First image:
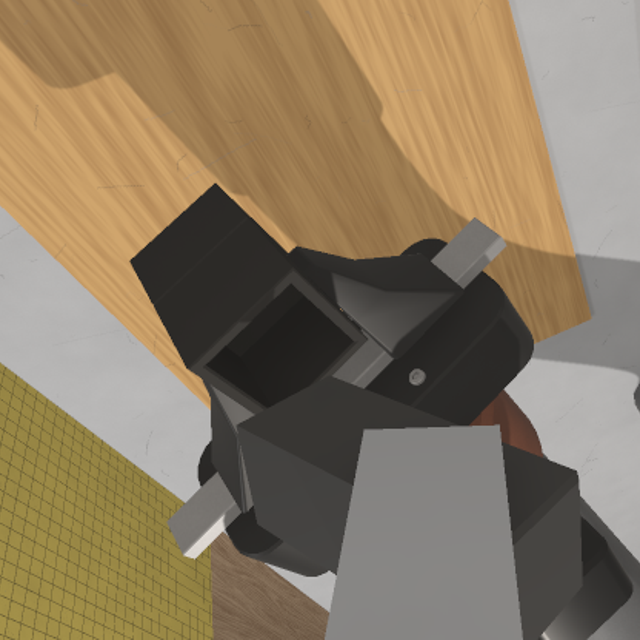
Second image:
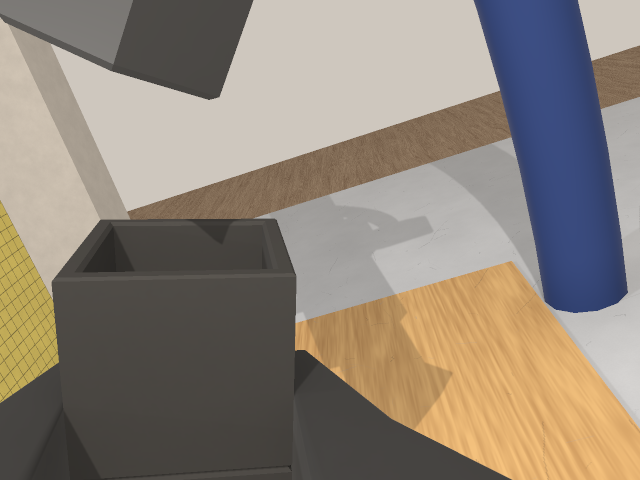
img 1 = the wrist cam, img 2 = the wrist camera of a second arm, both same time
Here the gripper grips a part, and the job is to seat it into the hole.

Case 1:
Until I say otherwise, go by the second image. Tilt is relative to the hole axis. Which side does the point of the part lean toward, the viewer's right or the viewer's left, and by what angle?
The viewer's left, 20°
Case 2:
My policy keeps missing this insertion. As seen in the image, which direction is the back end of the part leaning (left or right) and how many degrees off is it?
Right, 20 degrees
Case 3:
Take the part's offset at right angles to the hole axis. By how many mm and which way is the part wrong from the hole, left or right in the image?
9.3 mm left
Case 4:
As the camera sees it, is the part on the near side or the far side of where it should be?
the far side
